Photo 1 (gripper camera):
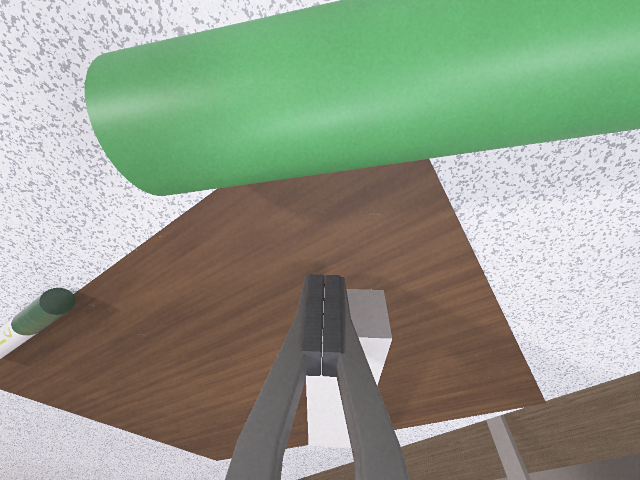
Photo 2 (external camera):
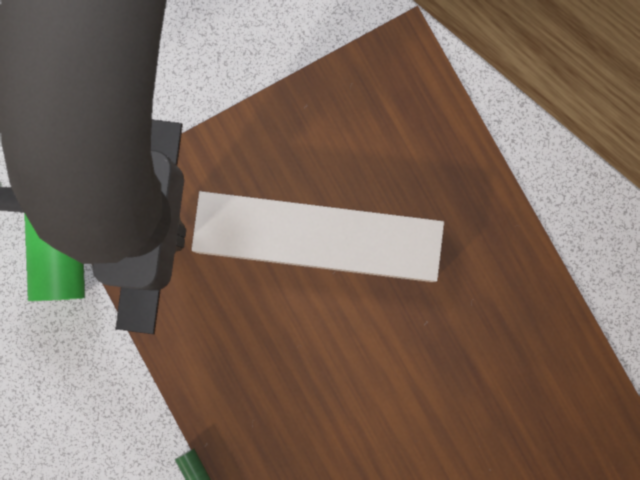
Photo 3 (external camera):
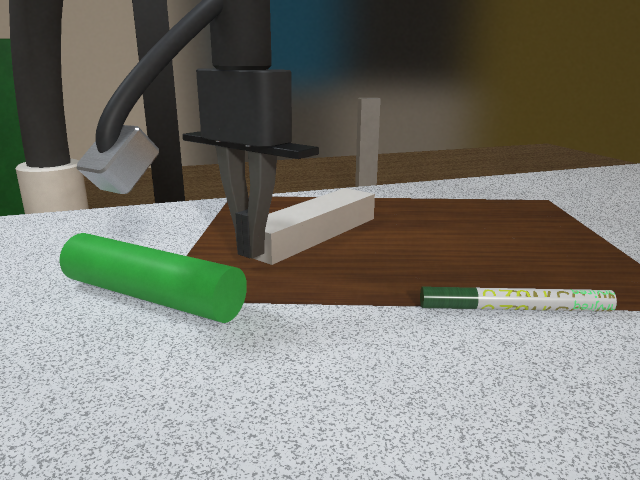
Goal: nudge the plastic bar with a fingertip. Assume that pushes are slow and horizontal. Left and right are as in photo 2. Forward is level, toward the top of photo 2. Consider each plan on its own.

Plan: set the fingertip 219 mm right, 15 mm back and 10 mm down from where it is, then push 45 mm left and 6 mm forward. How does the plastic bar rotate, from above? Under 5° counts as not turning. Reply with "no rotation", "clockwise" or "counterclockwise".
no rotation

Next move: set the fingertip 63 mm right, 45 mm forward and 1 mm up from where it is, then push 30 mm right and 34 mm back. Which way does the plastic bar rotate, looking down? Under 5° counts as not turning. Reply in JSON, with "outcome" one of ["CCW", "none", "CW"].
{"outcome": "CCW"}

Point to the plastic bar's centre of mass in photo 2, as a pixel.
(317, 237)

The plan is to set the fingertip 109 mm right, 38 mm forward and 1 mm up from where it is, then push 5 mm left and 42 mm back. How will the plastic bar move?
It slides along with almost no turn.

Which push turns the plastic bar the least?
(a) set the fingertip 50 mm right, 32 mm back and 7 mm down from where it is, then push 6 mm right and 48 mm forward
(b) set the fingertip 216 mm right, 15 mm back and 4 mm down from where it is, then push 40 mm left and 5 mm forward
(b)

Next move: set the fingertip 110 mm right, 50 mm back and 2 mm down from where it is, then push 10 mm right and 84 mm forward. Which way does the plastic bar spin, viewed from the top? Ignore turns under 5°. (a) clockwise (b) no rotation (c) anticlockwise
c

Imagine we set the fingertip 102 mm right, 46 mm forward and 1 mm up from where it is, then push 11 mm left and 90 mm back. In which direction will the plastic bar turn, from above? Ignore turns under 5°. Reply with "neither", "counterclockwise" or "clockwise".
counterclockwise

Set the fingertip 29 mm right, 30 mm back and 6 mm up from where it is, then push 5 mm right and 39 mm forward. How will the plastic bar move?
It slides, and turns clockwise by about 15° (seen from above).

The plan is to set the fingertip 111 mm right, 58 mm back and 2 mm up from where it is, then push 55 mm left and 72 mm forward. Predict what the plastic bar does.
It slides, and turns clockwise by about 25° (seen from above).

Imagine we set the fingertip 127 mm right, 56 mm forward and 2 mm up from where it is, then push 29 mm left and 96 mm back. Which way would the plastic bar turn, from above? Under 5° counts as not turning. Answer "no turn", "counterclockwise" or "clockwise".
clockwise

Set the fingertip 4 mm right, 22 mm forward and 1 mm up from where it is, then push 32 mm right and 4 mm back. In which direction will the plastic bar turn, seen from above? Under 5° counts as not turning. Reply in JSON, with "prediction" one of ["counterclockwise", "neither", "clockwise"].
{"prediction": "neither"}

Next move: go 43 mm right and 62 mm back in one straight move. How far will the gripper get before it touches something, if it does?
About 12 mm

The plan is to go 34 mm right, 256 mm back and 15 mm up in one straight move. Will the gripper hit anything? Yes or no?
No

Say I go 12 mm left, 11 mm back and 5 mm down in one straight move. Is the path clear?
Yes.
